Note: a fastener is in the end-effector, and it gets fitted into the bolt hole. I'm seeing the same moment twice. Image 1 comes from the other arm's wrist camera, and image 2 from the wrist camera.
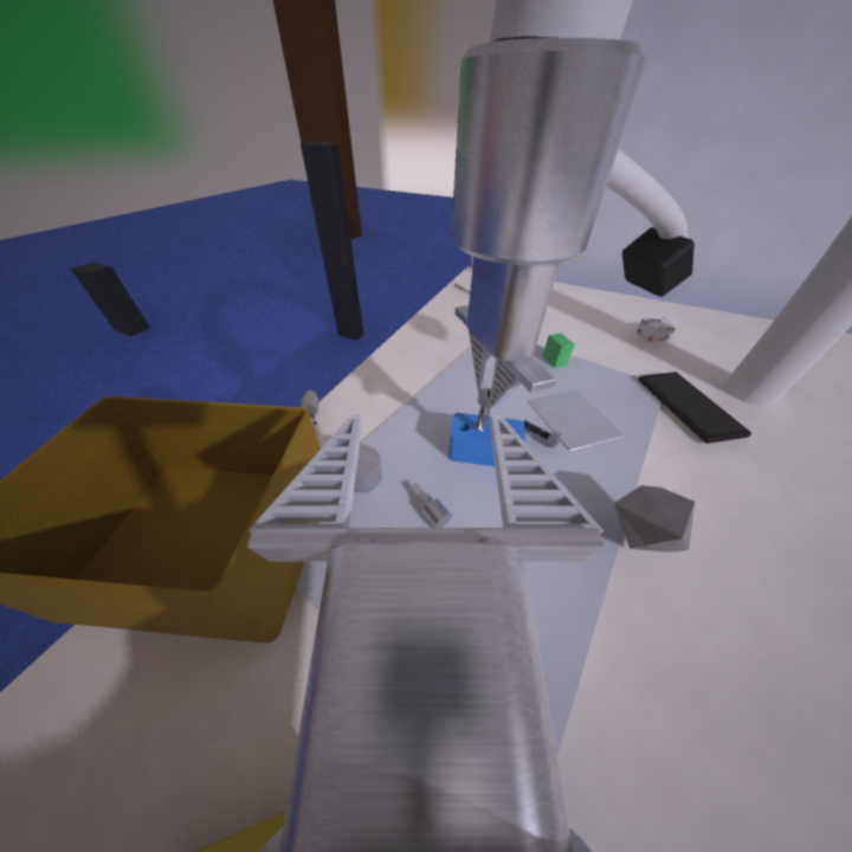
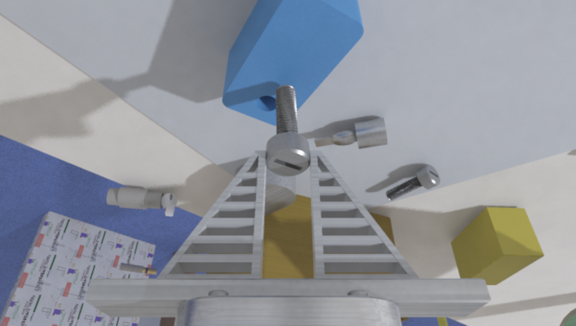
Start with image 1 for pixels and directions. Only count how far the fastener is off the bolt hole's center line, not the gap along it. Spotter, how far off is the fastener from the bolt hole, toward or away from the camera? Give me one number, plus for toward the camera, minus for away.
+0.8 mm

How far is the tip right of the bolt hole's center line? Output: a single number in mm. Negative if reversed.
13.5

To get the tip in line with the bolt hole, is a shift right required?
No

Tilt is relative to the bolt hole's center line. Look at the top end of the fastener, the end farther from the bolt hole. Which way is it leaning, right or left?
Right

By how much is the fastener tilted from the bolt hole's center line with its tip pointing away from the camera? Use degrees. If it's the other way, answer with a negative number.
0
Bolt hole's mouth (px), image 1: (464, 427)
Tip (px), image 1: (480, 427)
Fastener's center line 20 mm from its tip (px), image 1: (484, 409)
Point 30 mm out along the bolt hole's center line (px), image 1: (467, 400)
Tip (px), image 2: (285, 91)
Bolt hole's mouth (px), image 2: (267, 103)
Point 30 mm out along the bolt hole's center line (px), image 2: (264, 160)
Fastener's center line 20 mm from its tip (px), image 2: (287, 128)
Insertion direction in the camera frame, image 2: [0.00, -0.81, 0.58]
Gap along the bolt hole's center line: 4.1 mm
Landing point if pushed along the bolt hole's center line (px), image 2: (285, 84)
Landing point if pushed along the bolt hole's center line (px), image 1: (480, 430)

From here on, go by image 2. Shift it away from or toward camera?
Away

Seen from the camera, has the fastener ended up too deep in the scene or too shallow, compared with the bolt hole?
Too shallow
